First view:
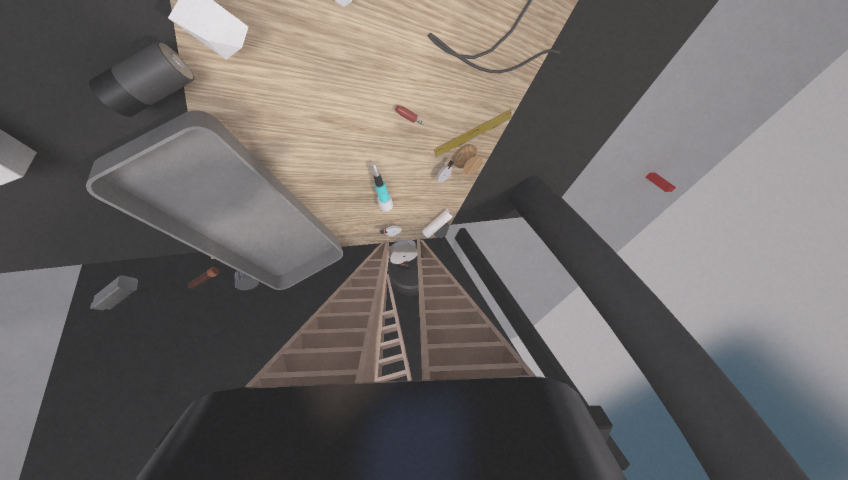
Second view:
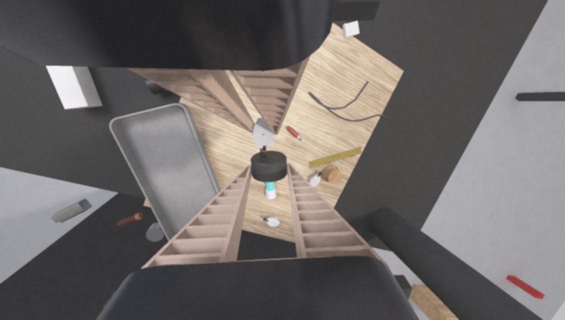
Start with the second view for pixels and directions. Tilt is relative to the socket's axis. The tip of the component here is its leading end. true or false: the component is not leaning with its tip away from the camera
false

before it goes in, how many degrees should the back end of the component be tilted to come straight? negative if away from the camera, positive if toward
-2°

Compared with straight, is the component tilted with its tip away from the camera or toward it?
It's tilted with its tip away from the camera.
